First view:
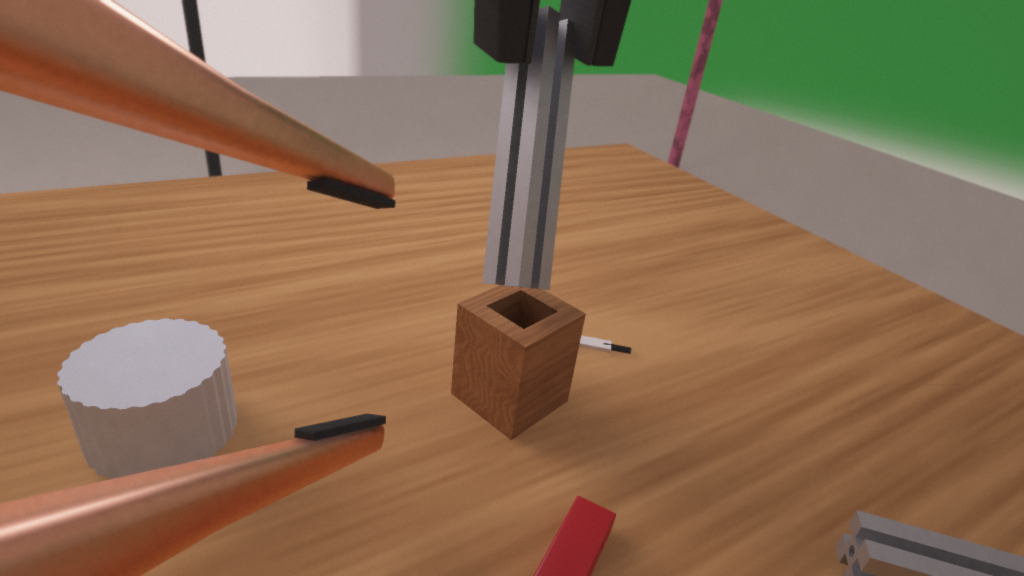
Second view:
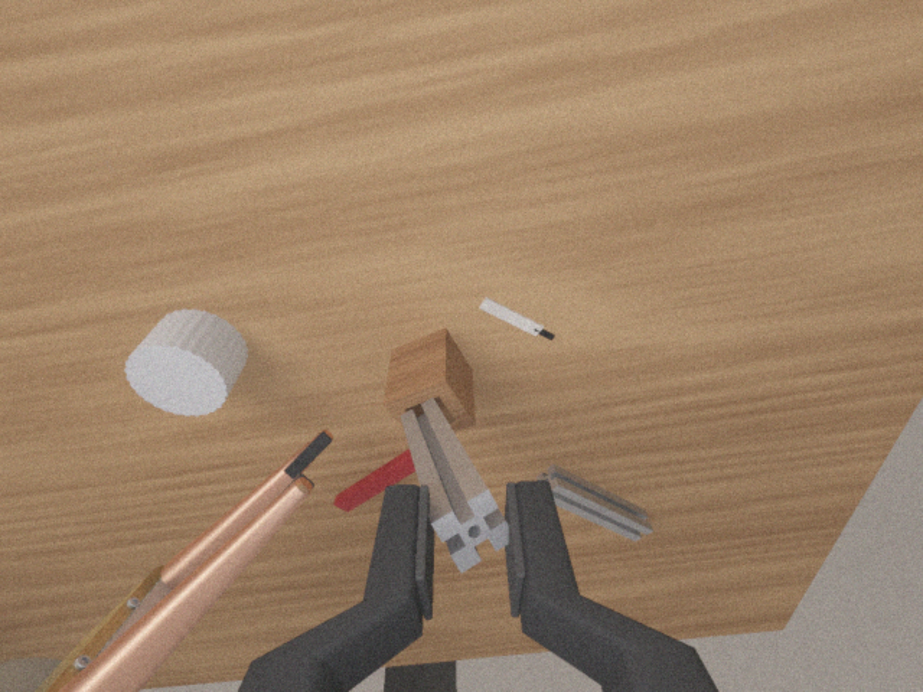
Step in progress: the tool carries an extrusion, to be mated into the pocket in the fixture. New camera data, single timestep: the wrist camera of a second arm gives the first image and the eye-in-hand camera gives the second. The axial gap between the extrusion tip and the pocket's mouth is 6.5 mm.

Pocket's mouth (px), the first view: x=522, y=308
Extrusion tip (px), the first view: x=516, y=286
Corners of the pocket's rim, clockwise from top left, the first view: x=486, y=305, x=520, y=289, x=558, y=311, x=523, y=329
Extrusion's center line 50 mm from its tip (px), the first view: x=533, y=127
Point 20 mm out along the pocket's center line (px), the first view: x=530, y=252
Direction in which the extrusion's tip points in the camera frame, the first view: [-0.11, 0.99, 0.00]
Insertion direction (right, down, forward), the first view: [-0.11, 0.85, 0.51]
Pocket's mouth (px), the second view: x=430, y=415
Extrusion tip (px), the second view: x=425, y=421
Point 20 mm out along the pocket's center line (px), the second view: x=429, y=452
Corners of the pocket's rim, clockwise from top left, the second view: x=404, y=409, x=438, y=396, x=456, y=421, x=422, y=432
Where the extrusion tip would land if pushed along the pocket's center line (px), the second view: x=426, y=410
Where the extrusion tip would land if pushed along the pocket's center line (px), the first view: x=513, y=304
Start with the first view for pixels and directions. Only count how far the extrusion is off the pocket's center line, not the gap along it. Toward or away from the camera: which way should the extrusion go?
Toward the camera
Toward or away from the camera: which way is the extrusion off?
Away from the camera
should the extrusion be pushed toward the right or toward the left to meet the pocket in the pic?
toward the right
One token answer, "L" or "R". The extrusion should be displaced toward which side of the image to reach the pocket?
R
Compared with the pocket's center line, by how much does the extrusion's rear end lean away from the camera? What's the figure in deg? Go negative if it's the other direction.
31
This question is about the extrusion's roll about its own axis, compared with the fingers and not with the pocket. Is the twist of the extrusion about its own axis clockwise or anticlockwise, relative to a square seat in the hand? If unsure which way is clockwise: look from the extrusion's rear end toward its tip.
Anticlockwise
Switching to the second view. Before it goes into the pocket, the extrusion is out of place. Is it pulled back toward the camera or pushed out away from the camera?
Pulled back
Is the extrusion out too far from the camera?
No
